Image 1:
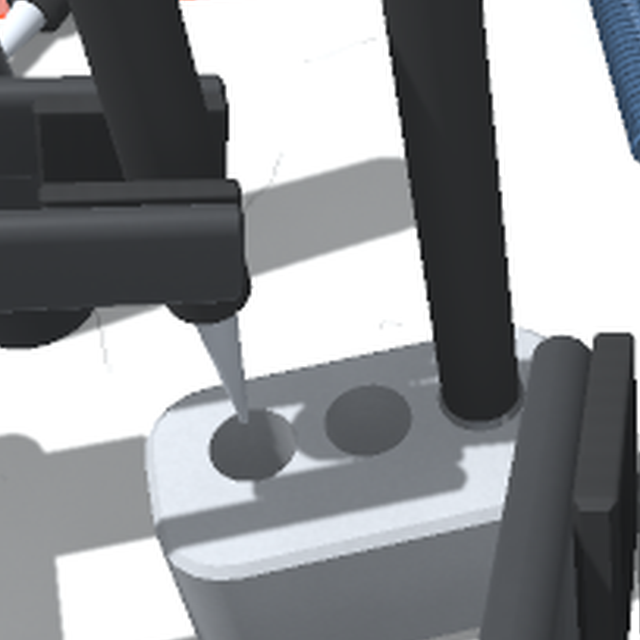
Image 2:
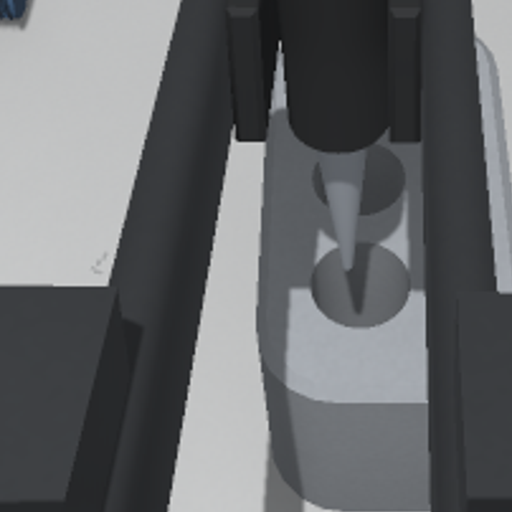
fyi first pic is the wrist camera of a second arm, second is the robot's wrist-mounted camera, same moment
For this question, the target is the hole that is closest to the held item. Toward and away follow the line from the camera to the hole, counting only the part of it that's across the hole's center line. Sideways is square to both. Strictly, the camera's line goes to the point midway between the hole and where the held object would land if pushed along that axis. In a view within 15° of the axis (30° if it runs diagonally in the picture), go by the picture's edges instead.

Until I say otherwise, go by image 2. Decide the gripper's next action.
It's lined up and straight, so slide it straight in.
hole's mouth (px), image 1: (253, 445)
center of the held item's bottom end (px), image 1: (245, 419)
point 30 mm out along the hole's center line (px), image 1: (202, 280)
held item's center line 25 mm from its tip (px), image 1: (204, 279)
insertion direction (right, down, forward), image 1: [0.01, 0.58, 0.81]
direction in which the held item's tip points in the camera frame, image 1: [0.00, 0.59, 0.81]
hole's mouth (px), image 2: (360, 283)
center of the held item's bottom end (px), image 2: (347, 265)
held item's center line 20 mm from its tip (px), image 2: (340, 136)
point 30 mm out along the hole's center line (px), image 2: (354, 89)
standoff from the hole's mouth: 4 mm
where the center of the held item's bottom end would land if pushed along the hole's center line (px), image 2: (348, 285)
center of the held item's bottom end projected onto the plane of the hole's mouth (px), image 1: (250, 437)
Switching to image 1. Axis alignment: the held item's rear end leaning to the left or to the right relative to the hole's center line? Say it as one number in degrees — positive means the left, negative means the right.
-1
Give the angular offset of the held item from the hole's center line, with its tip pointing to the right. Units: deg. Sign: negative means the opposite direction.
-1
